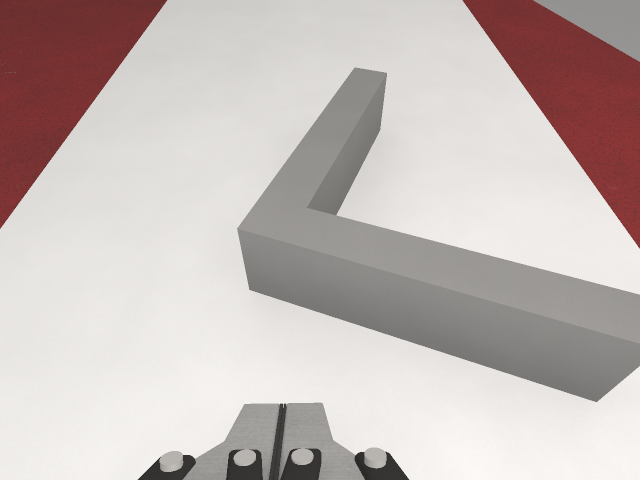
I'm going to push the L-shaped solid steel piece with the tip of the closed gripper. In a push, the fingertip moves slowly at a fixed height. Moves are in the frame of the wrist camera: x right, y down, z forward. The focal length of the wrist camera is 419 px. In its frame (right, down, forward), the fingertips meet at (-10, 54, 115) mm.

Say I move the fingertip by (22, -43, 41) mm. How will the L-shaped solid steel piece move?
It slides along with almost no turn.

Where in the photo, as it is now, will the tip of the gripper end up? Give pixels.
(352, 269)

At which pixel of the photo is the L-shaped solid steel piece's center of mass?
(372, 216)

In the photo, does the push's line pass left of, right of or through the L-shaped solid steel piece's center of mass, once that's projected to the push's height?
Through it

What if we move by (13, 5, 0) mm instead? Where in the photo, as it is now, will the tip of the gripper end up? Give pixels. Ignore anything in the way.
(330, 458)
